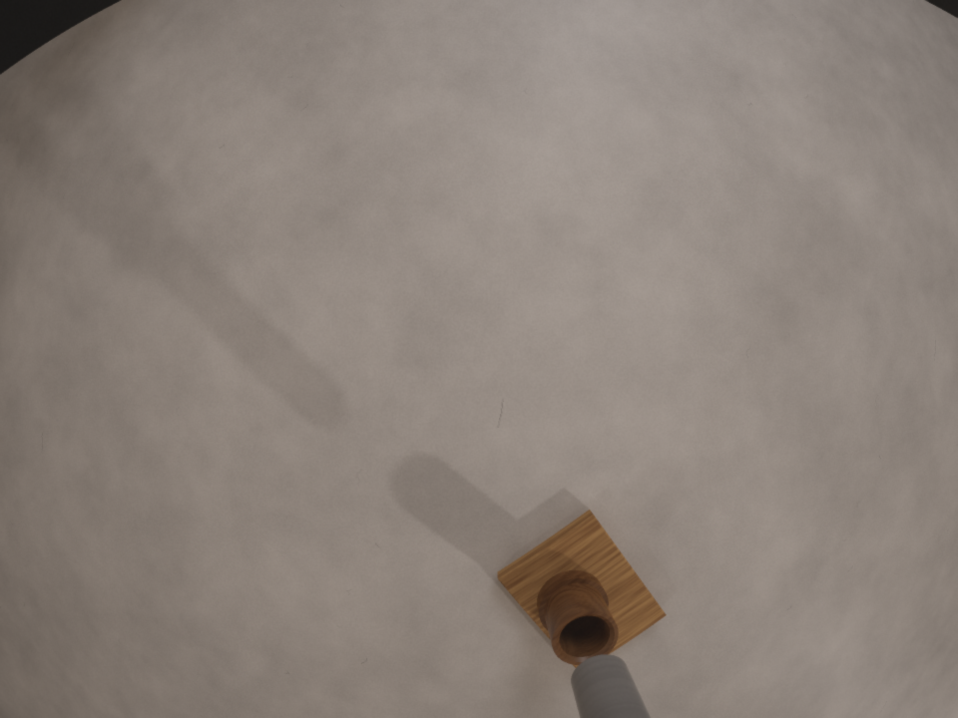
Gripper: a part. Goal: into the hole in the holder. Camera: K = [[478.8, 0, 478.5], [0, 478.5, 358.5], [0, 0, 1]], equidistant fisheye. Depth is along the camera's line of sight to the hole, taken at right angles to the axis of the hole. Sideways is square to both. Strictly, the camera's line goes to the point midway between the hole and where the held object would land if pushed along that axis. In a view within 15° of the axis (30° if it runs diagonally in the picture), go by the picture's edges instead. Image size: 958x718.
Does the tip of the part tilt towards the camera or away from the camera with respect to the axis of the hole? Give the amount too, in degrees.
0 degrees
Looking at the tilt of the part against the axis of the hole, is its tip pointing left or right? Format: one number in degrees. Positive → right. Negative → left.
1
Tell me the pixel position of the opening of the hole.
x=585, y=639
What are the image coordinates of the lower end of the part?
x=598, y=673
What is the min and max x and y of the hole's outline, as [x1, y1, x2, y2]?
[559, 617, 610, 659]
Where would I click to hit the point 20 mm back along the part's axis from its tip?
x=612, y=712
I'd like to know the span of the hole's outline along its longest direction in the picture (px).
52 px
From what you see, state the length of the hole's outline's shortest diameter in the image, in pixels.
39 px
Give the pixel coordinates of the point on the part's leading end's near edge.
x=592, y=658
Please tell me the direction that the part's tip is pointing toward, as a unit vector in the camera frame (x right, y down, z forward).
[0.01, 0.00, 1.00]
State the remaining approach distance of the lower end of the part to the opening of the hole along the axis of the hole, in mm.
21.2 mm
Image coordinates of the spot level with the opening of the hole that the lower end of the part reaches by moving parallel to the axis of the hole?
x=585, y=639
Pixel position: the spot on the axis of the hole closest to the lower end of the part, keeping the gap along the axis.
x=598, y=673
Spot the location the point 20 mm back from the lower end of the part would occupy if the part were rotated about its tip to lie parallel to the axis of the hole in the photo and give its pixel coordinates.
x=613, y=712
